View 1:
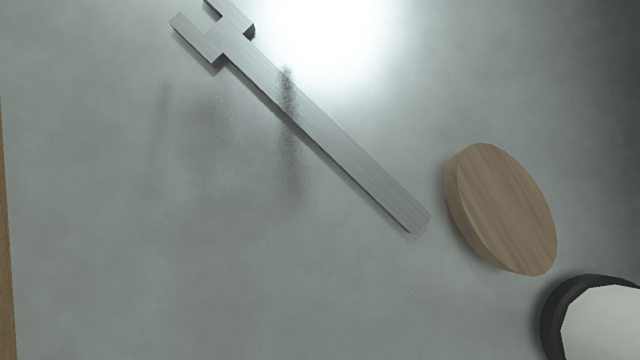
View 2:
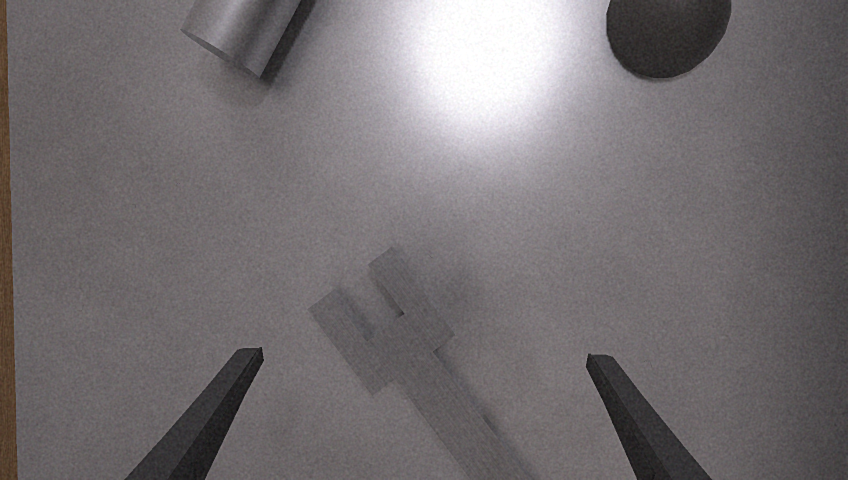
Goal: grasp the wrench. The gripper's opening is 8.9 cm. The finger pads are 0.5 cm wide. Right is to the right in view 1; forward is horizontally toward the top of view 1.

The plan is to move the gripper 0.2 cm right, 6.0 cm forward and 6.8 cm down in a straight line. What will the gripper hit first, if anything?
Nothing
